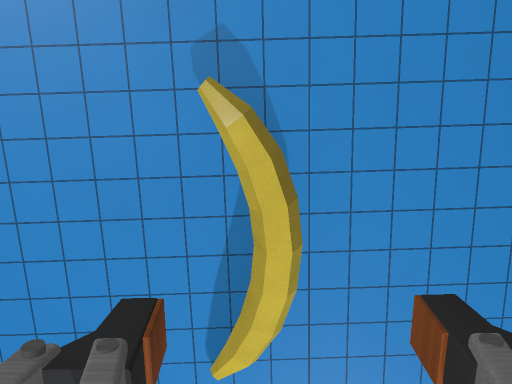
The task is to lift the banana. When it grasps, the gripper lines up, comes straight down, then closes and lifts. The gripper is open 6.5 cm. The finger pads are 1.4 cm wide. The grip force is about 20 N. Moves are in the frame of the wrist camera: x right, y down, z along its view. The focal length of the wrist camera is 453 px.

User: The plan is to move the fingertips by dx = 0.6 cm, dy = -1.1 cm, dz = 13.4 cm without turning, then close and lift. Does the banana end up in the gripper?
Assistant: Yes

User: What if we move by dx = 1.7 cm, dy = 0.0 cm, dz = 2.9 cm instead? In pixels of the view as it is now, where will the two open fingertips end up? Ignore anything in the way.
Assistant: (235, 297) and (433, 294)

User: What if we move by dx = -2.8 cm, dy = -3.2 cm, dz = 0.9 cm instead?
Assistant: (74, 200) and (303, 197)

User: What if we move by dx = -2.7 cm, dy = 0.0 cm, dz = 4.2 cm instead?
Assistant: (113, 288) and (296, 286)

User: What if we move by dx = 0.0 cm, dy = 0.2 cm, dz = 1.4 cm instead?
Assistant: (175, 314) and (395, 311)
